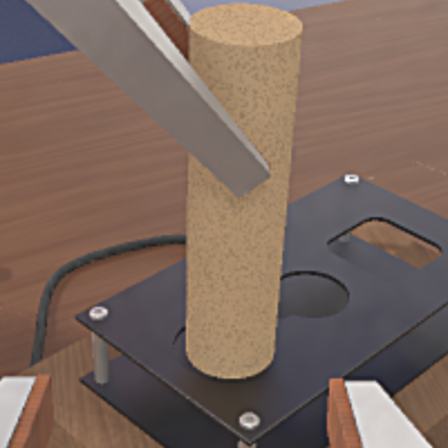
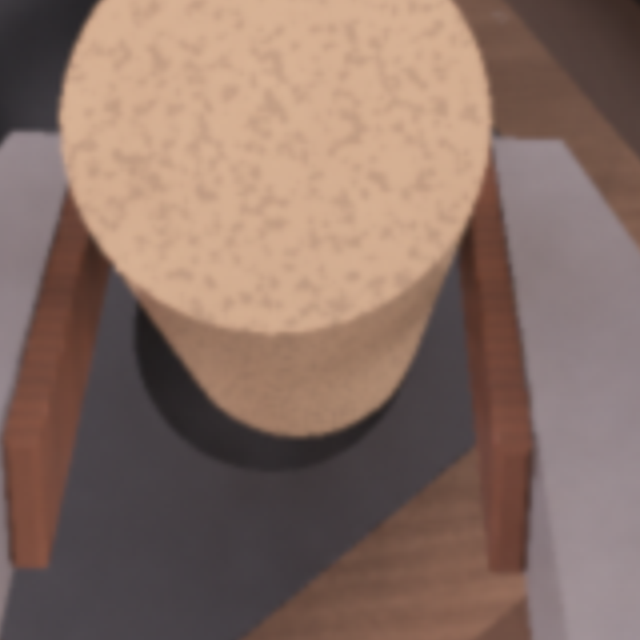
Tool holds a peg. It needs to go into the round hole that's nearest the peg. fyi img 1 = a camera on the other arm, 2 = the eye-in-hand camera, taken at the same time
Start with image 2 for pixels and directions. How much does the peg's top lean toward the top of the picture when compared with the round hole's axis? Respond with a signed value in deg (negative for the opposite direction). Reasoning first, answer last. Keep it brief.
Tip at [299, 312]
50 mm back along its center line: [291, 244]
If it were straight, that would be at [289, 242]
The difference has a component of 2.5 px toward the bottom of the picture
At about 11.16 px/mm, that's 2.5 / 11.16 = 0.2 mm
Its top leans asin(0.2 / 50) = 0° that way
=> 0

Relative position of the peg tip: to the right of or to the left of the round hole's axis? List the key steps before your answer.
Tip at [299, 312], round hole at [273, 329]
Gap along the axis ≈ 1.3 mm
Pushed straight in, it lands at [299, 314]
Its miss has a component of 26.0 px right
Scale that way ≈ 8.81 px/mm
Offset = 26.0 / 8.81 = 3.0 mm
=> Right

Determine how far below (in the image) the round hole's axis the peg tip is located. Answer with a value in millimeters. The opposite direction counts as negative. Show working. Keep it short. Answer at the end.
Tip at [299, 312], round hole at [273, 329]
Gap along the axis ≈ 1.3 mm
Pushed straight in, it lands at [299, 314]
Its miss has a component of 15.1 px toward the top of the picture
Scale that way ≈ 8.83 px/mm
Offset = 15.1 / 8.83 = 1.7 mm
=> -1.7

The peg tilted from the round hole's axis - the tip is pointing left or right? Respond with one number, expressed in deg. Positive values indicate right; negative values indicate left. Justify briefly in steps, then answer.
Tip at [299, 312]
50 mm back along its center line: [291, 244]
If it were straight, that would be at [289, 242]
The difference has a component of 1.6 px right
At about 11.25 px/mm, that's 1.6 / 11.25 = 0.1 mm
Its top leans asin(0.1 / 50) = 0° that way
=> 0
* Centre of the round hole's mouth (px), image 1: [223, 346]
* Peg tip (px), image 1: [230, 349]
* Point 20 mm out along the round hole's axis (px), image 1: [225, 295]
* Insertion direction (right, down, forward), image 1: [-0.04, 0.78, 0.63]
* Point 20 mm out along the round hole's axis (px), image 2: [267, 306]
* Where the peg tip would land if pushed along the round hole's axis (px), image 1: [229, 352]
